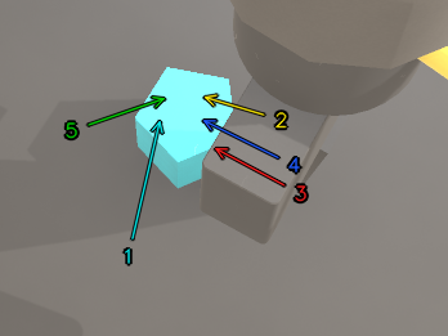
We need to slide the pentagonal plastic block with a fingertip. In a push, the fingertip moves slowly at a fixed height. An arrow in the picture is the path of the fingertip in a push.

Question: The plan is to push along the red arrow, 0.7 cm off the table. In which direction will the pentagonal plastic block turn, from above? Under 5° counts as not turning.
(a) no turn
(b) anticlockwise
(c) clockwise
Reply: a
